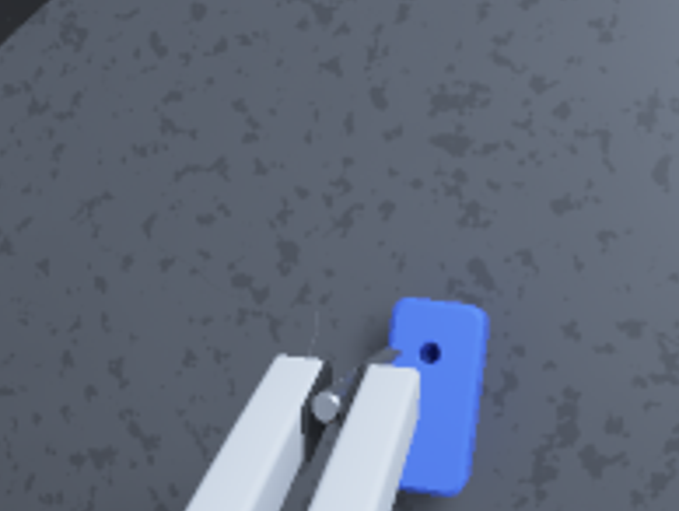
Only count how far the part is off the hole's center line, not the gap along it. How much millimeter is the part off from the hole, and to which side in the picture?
3 mm to the left
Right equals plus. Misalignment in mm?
-3 mm
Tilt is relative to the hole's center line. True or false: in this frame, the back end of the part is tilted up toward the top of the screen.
False
